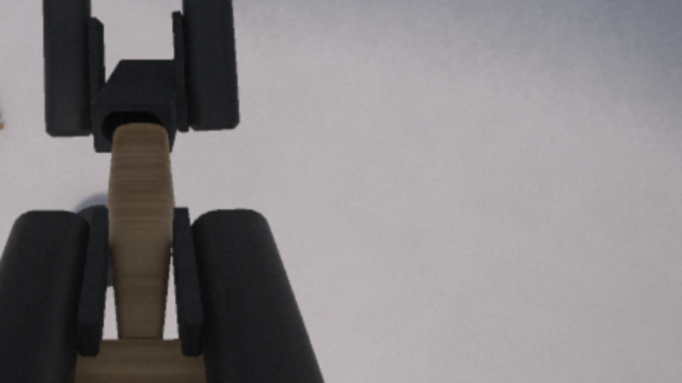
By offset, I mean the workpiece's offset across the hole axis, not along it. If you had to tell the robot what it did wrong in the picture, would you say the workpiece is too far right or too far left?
I'd say it's too far right.
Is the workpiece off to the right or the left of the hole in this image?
The right
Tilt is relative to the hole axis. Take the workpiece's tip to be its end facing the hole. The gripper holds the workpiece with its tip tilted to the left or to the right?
The tip is tilted to the left.
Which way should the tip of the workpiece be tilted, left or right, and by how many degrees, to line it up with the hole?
Right, 7 degrees
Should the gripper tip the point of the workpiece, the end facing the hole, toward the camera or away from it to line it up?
Toward the camera
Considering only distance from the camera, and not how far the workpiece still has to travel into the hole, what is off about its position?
It is too close to the camera
